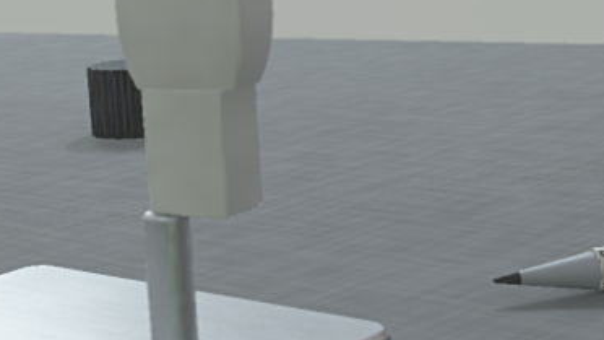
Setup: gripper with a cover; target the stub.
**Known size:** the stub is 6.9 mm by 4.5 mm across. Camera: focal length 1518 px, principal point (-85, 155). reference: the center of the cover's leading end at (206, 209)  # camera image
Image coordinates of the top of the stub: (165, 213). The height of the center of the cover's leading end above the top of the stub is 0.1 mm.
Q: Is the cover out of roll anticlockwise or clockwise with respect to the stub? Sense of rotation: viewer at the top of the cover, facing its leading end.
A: anticlockwise
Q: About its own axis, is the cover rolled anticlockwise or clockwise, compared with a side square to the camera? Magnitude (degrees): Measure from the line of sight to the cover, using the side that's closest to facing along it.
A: 32° clockwise
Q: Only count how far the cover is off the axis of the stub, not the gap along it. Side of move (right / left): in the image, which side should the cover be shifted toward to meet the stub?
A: Left
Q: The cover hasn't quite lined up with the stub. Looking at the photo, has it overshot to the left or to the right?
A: It has overshot to the right.
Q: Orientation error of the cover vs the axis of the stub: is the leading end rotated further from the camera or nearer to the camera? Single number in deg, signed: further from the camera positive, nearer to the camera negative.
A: 0
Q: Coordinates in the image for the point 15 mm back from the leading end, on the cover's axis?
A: (199, 97)
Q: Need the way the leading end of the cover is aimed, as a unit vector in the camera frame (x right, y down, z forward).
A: [0.10, 0.98, 0.17]
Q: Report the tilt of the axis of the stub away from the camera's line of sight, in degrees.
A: 77
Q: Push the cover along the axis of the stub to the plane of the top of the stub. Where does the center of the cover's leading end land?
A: (206, 210)
